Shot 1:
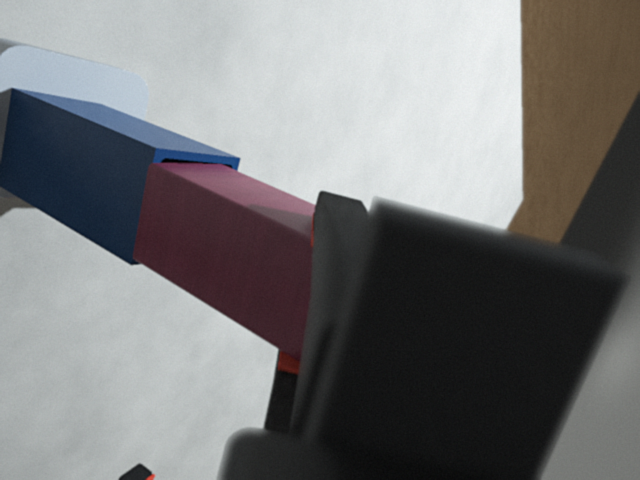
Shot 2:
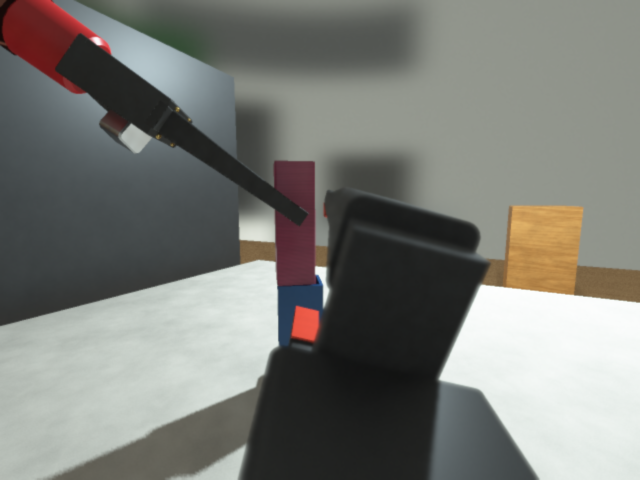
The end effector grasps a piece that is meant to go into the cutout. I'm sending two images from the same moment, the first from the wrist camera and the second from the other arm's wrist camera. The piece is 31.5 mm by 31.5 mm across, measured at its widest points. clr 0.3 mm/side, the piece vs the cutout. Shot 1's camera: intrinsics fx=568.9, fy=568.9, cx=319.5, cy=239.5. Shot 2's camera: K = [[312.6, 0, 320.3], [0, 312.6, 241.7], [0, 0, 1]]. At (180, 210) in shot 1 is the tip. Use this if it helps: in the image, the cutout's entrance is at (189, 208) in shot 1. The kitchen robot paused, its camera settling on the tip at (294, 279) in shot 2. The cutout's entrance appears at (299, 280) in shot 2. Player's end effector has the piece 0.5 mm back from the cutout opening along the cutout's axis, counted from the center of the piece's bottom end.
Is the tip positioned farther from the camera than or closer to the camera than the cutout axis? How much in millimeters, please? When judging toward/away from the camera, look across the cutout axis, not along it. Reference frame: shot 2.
0.7 mm closer
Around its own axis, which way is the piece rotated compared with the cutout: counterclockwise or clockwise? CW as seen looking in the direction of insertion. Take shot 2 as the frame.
Counterclockwise
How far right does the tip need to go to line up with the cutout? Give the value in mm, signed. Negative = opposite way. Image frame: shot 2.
4.1
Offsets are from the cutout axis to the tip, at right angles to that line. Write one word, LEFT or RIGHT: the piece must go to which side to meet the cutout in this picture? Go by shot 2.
RIGHT
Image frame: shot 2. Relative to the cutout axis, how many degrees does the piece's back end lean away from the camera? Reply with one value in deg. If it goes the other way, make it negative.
-1
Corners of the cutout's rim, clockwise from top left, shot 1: (161, 157), (233, 164), (212, 250), (139, 256)
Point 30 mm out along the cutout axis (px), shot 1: (255, 240)
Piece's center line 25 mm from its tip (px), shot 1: (235, 238)
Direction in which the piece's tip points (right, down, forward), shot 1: [-0.78, -0.37, 0.50]
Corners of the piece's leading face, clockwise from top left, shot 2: (275, 276), (310, 274), (315, 284), (277, 286)
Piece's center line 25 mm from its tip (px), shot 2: (294, 251)
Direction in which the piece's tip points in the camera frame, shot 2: [0.00, 0.99, 0.15]
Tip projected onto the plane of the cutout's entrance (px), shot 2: (294, 280)
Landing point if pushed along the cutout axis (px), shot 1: (179, 209)
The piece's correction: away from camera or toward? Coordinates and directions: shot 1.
Away from the camera.
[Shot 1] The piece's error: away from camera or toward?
Toward the camera.
